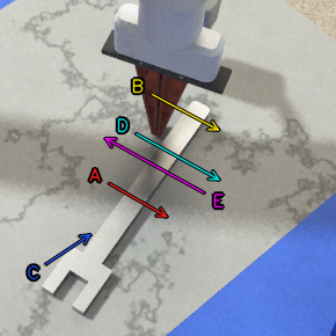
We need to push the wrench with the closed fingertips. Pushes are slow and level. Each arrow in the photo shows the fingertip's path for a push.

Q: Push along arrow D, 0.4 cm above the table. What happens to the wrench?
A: It slides, and turns clockwise by about 30° (seen from above).

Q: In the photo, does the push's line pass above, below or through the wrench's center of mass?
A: Above it

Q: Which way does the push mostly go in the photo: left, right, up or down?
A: right
